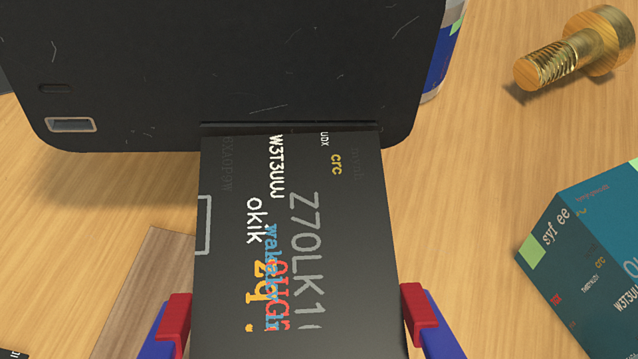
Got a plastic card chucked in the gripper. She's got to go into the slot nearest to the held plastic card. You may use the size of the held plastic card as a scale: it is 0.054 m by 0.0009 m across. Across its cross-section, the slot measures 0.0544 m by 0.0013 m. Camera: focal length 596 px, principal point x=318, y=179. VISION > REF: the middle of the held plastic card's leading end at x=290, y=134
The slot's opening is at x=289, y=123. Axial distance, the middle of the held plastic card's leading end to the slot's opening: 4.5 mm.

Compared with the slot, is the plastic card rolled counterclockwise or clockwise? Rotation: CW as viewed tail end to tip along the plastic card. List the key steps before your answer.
Across its tip, its midline runs from x=206, y=137 to x=373, y=131
Matched to the slot, that would run from x=205, y=135 to x=373, y=133
So it's rolled about 2° counterclockwise
Answer: counterclockwise
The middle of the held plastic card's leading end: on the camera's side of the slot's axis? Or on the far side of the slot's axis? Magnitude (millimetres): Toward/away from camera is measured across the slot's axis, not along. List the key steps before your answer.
Tip at x=290, y=134, slot at x=289, y=123
Gap along the axis ≈ 4.5 mm
Pushed straight in, it lands at x=289, y=123
Its miss has a component of 0.3 px towards the camera
Scale that way ≈ 2.15 px/mm
Offset = 0.3 / 2.15 = 0.1 mm
Answer: camera's side, 0.1 mm
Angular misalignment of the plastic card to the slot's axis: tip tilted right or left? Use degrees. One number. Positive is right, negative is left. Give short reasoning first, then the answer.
Tip at x=290, y=134
50 mm back along its center line: x=296, y=288
If it were straight, that would be at x=295, y=282
The difference has a component of 0.6 px right
At about 3.86 px/mm, that's 0.6 / 3.86 = 0.2 mm
Its tail end leans asin(0.2 / 50) = 0° that way
Answer: 0
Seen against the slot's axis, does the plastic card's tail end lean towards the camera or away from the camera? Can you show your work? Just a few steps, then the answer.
Tip at x=290, y=134
50 mm back along its center line: x=296, y=288
If it were straight, that would be at x=295, y=282
The difference has a component of 6.6 px away from the camera
At about 1.72 px/mm, that's 6.6 / 1.72 = 3.8 mm
Its tail end leans asin(3.8 / 50) = 4° that way, so its tip points towards the camera
Answer: away
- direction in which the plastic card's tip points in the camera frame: [-0.06, -0.85, 0.53]
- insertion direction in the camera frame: [-0.06, -0.81, 0.59]
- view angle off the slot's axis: 48°
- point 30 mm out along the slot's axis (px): x=292, y=203
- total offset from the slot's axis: 0.1 mm
